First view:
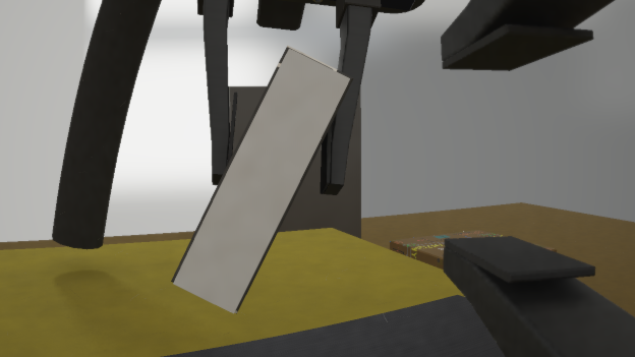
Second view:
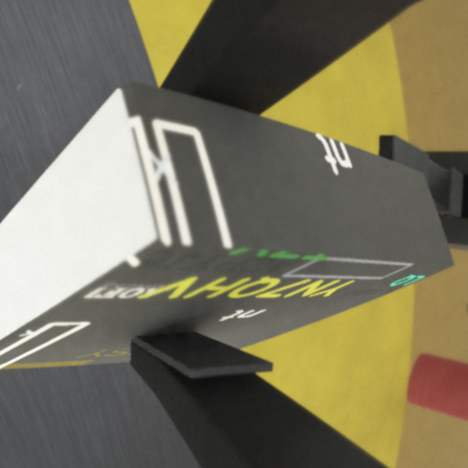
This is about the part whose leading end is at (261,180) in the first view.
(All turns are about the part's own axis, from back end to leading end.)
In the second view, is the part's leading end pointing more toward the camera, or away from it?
Away
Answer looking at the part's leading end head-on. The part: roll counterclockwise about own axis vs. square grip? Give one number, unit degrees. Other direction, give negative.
-21
